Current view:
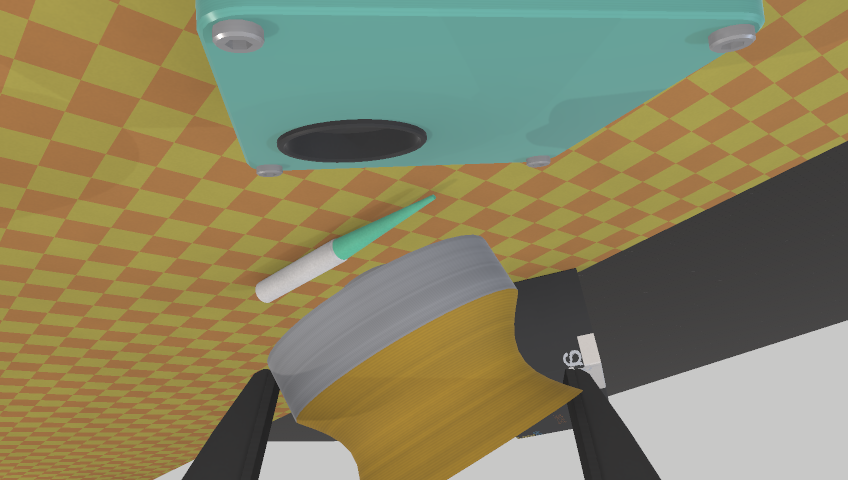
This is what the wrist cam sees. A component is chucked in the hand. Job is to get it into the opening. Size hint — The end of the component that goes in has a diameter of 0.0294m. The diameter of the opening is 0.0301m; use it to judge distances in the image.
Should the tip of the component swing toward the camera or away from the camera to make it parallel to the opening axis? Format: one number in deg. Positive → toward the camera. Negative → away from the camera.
16
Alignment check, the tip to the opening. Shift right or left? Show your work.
Tip at (366, 280), opening at (353, 146)
Gap along the axis ≈ 30.4 mm
Pushed straight in, it lands at (358, 156)
Its miss has a component of 4.8 px right
Scale that way ≈ 4.25 px/mm
Offset = 4.8 / 4.25 = 1.1 mm
Final answer: left
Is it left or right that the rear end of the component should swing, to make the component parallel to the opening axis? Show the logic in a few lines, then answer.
Tip at (366, 280)
30 mm back along its center line: (430, 391)
If it were straight, that would be at (375, 408)
The difference has a component of 54.6 px right
At about 4.34 px/mm, that's 54.6 / 4.34 = 12.6 mm
Its rear end leans asin(12.6 / 30) = 25° that way, so its tip points left
Final answer: left
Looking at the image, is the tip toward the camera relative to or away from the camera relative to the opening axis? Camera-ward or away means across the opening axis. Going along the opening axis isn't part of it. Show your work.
Tip at (366, 280), opening at (353, 146)
Gap along the axis ≈ 30.4 mm
Pushed straight in, it lands at (358, 156)
Its miss has a component of 10.0 px away from the camera
Scale that way ≈ 1.01 px/mm
Offset = 10.0 / 1.01 = 9.9 mm
Final answer: away
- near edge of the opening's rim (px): (351, 128)
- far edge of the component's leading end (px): (370, 287)
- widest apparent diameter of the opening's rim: 132 px
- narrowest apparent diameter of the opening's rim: 33 px
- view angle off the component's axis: 74 degrees
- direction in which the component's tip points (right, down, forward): [-0.50, -0.82, 0.28]
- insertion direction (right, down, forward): [-0.08, -0.99, 0.09]
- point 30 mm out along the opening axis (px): (361, 277)
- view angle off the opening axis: 76 degrees
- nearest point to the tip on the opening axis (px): (361, 279)
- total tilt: 29 degrees
